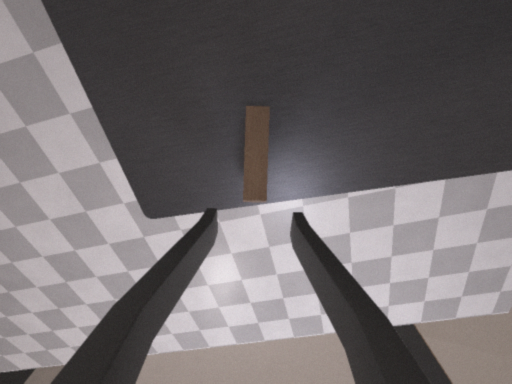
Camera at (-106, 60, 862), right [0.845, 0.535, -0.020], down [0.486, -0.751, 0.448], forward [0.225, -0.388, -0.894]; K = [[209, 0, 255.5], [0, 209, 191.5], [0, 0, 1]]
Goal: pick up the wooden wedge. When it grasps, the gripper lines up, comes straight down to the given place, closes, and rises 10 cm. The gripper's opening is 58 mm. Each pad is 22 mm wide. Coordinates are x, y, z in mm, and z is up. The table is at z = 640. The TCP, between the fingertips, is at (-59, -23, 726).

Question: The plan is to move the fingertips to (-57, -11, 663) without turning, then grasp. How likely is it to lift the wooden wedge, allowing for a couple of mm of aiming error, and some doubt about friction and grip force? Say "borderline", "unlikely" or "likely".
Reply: likely

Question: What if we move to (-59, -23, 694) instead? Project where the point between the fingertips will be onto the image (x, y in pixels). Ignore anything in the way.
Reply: (255, 202)

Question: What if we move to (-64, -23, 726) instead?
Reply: (248, 219)
